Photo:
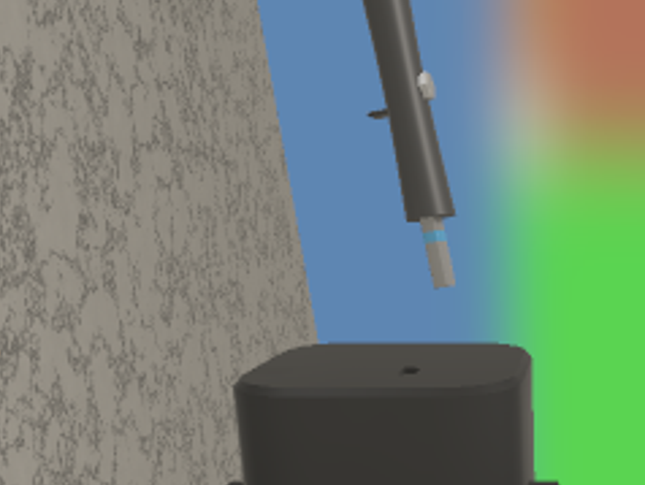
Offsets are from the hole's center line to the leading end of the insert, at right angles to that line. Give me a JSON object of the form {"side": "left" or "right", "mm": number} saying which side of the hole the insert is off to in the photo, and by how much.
{"side": "right", "mm": 4}

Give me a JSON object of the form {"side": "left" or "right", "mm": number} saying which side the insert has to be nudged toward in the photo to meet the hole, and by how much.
{"side": "left", "mm": 4}

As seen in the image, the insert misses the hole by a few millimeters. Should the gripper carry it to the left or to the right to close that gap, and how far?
To the left, 4 mm

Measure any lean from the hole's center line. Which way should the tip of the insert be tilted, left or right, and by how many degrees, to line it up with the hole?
Left, 9.0 degrees

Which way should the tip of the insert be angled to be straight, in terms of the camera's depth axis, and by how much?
Away from the camera, 6.8°
